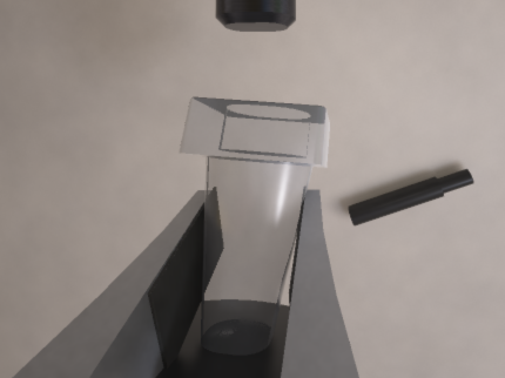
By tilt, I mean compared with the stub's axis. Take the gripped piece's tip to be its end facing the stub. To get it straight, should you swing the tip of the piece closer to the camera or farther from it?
closer

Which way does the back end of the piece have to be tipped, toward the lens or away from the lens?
Away from the lens

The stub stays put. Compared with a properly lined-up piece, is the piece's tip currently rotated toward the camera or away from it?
The tip is rotated 13° away from the camera.

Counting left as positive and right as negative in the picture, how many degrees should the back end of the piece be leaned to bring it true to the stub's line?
-8°

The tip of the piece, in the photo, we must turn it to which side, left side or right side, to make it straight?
left

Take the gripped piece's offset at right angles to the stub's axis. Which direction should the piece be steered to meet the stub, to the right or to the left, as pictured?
It should be steered to the left.

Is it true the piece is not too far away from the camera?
Yes
